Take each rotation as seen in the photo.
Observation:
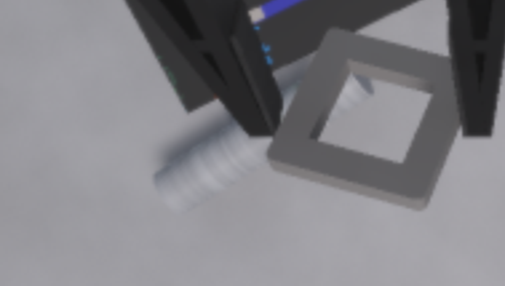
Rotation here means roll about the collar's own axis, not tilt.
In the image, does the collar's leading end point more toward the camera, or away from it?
away
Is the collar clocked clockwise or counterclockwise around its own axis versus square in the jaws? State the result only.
clockwise
